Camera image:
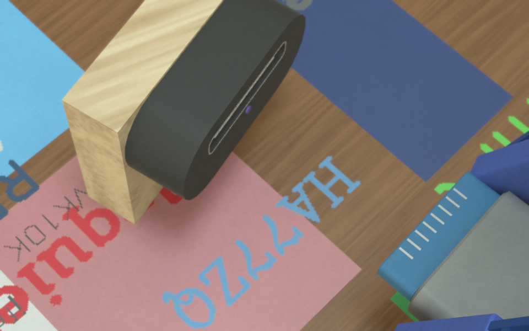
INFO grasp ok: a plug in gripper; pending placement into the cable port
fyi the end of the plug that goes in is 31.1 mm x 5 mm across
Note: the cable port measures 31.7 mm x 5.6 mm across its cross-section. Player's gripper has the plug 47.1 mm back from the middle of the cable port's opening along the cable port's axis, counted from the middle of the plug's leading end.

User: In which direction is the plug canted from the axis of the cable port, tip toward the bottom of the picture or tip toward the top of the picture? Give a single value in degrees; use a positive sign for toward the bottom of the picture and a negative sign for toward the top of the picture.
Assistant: -9
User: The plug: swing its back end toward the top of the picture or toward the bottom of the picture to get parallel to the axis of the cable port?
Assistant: Up
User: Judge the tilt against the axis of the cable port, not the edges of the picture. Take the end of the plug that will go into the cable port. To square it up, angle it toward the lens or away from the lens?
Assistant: Toward the lens
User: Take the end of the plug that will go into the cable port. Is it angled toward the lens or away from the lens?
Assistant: Away from the lens
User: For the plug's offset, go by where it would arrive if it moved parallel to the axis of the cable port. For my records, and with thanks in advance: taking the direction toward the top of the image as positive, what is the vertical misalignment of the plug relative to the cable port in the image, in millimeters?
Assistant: -5.0 mm
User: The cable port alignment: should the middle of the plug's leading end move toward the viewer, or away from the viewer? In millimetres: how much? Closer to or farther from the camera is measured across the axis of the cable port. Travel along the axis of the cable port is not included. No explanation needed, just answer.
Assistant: Away, 0.3 mm
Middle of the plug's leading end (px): (423, 221)
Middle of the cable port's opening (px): (248, 96)
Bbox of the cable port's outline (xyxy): [209, 43, 284, 152]
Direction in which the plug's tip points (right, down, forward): [-0.74, -0.61, 0.28]
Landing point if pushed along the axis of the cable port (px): (237, 116)
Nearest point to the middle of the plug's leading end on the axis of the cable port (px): (434, 200)
